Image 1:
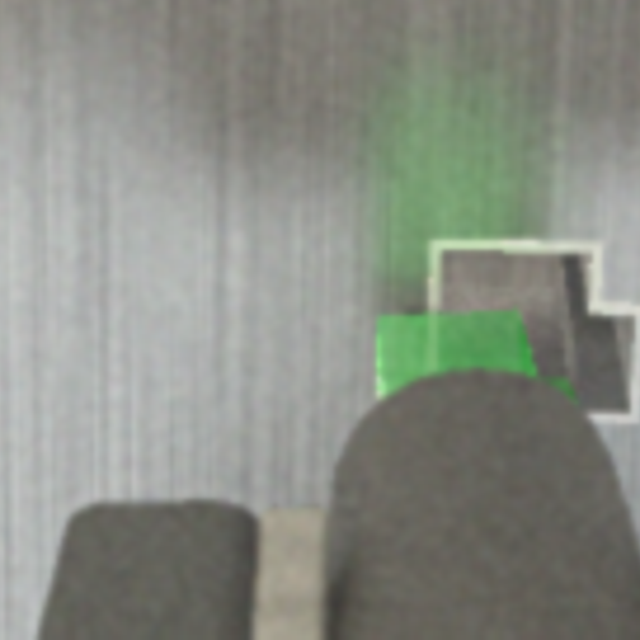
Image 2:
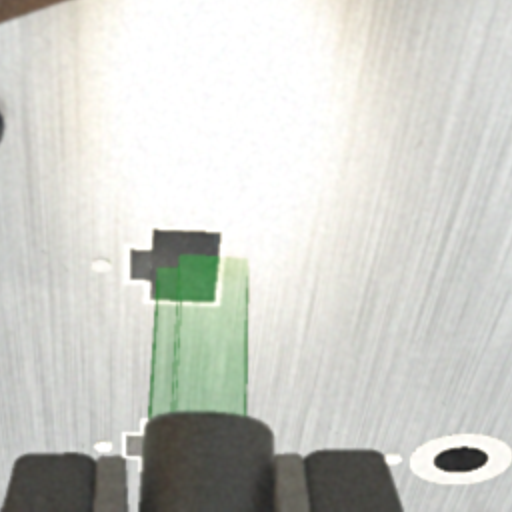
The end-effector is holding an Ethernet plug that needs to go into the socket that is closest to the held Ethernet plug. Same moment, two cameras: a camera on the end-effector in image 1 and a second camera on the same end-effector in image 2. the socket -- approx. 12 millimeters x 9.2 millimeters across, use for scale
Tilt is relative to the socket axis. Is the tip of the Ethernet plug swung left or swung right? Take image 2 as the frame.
It's swung right.

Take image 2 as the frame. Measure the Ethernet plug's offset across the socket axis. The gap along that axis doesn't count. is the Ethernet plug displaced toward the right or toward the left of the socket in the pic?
toward the right

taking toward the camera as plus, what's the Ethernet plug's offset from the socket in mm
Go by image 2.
+1.9 mm

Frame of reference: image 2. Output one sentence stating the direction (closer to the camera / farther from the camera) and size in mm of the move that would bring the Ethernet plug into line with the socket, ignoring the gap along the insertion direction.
Move it 1.9 mm farther from the camera.

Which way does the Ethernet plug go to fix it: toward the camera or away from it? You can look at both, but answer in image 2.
Away from the camera, 1.9 mm.

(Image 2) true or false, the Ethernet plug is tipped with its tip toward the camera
true

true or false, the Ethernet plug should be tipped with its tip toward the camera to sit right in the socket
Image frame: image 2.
false

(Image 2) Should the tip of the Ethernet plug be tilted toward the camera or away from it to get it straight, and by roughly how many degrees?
Away from the camera, 15.3°

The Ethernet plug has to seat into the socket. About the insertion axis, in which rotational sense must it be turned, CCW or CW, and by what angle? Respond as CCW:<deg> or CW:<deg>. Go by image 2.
CW:3.3

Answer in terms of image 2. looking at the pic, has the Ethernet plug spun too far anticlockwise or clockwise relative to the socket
anticlockwise

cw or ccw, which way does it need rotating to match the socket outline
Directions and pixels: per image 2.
cw
